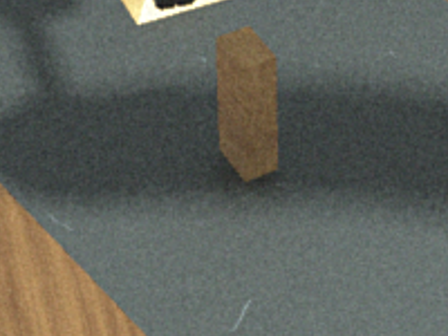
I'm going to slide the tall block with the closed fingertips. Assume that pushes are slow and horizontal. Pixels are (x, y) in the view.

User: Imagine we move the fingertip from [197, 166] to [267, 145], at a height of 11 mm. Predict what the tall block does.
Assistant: It slides, and turns counterclockwise by about 60° (seen from above).
